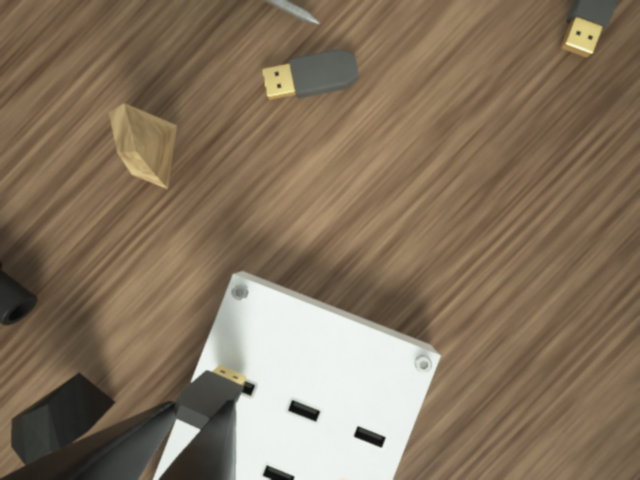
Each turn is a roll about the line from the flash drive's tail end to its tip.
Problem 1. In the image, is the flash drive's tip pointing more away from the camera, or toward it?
Away
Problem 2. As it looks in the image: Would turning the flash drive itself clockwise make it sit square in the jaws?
No
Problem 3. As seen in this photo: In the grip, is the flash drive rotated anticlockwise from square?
No
